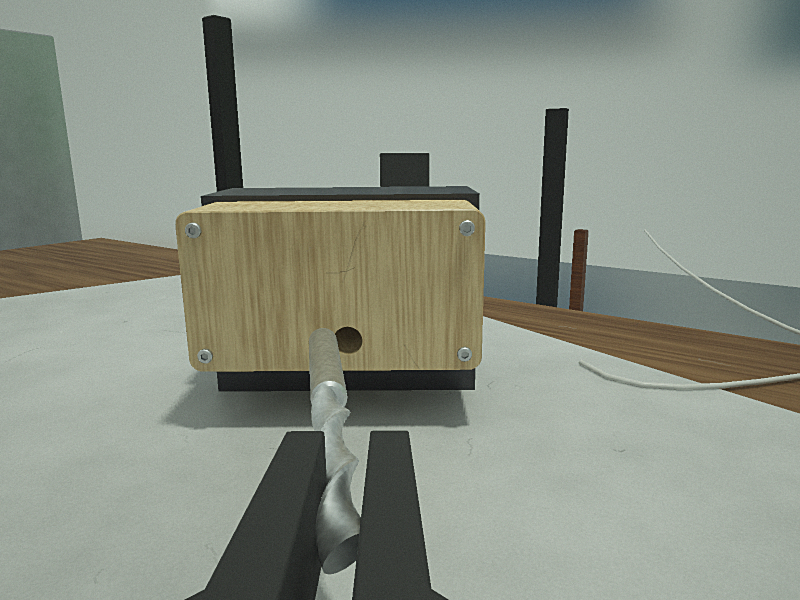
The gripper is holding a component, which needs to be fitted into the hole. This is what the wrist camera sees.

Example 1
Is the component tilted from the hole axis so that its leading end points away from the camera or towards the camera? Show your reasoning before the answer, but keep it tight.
Leading end at (322, 340)
50 mm back along its center line: (330, 412)
If it were straight, that would be at (291, 416)
The difference has a component of 13.7 px towards the camera
At about 4.39 px/mm, that's 13.7 / 4.39 = 3.1 mm
Its rear end leans asin(3.1 / 50) = 4° that way, so its leading end points away from the camera
=> Away
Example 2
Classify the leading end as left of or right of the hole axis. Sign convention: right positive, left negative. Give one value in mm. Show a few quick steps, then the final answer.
Leading end at (322, 340), hole at (347, 340)
Gap along the axis ≈ 10.6 mm
Pushed straight in, it lands at (327, 329)
Its miss has a component of 23.0 px left
Scale that way ≈ 3.26 px/mm
Offset = 23.0 / 3.26 = 7.1 mm
=> -7.1
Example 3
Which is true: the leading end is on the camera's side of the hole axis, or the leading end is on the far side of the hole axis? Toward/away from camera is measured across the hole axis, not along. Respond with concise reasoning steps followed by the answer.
Leading end at (322, 340), hole at (347, 340)
Gap along the axis ≈ 10.6 mm
Pushed straight in, it lands at (327, 329)
Its miss has a component of 4.1 px towards the camera
Scale that way ≈ 3.09 px/mm
Offset = 4.1 / 3.09 = 1.3 mm
=> Camera's side
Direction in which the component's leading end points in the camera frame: [-0.16, -0.24, 0.96]
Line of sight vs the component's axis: 18°
